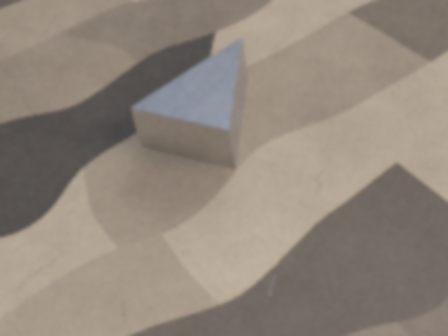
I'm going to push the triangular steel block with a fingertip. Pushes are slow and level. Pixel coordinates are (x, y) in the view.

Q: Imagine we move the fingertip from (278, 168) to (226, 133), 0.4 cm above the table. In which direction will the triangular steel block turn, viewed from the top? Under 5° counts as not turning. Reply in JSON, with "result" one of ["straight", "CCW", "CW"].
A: {"result": "CW"}
